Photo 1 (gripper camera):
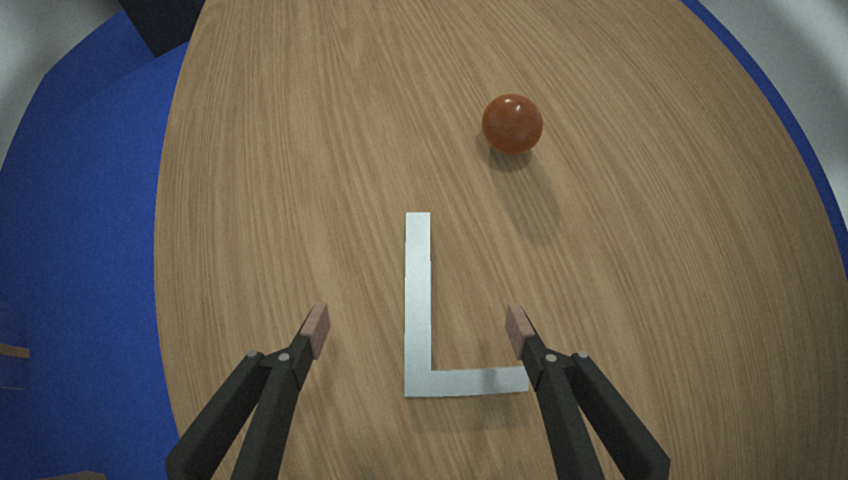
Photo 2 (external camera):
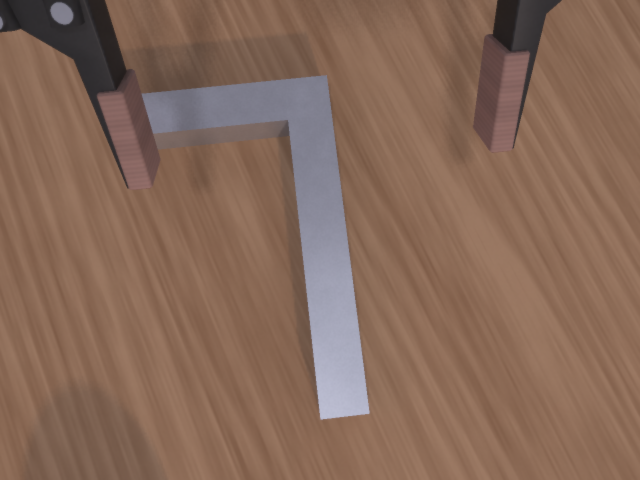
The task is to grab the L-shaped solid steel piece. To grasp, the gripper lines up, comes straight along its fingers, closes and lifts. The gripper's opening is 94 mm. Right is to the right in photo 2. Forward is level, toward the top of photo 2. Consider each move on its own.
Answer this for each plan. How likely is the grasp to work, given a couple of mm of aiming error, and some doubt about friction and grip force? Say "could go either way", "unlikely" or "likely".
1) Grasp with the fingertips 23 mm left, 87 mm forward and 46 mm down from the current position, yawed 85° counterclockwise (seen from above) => unlikely
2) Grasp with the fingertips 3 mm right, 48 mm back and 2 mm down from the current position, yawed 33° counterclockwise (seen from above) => unlikely
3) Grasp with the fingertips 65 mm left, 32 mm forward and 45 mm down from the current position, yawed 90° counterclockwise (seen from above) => could go either way
